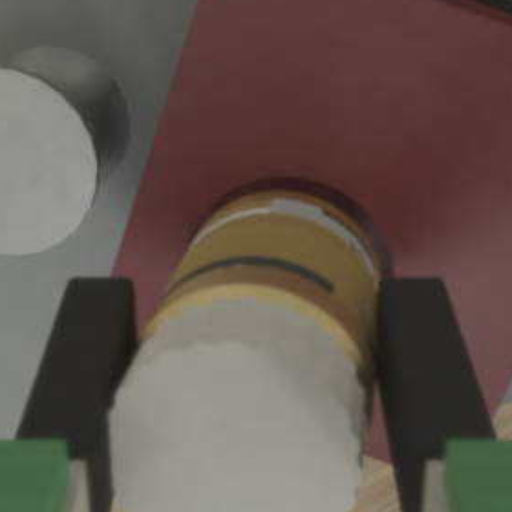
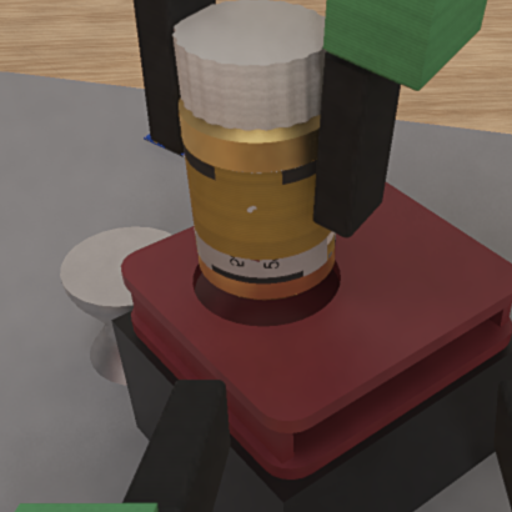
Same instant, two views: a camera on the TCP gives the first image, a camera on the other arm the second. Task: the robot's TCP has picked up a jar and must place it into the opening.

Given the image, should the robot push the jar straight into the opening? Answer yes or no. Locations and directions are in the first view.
Yes. It's lined up and straight, so push it straight in.
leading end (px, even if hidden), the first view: (283, 280)
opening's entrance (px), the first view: (287, 278)
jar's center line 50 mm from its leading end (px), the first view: (233, 448)
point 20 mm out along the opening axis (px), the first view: (272, 331)
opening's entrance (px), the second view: (267, 276)
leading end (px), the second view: (267, 262)
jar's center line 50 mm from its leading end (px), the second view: (254, 44)
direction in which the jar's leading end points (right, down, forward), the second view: [-0.03, 0.72, 0.69]
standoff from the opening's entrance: 3.4 mm
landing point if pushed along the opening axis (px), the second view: (268, 273)
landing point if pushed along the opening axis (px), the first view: (285, 272)
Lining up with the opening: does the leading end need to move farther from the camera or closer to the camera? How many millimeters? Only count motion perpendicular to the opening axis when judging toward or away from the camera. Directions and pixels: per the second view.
closer, 0.9 mm
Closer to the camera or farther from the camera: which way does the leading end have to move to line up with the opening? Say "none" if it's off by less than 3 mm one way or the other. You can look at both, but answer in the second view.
none
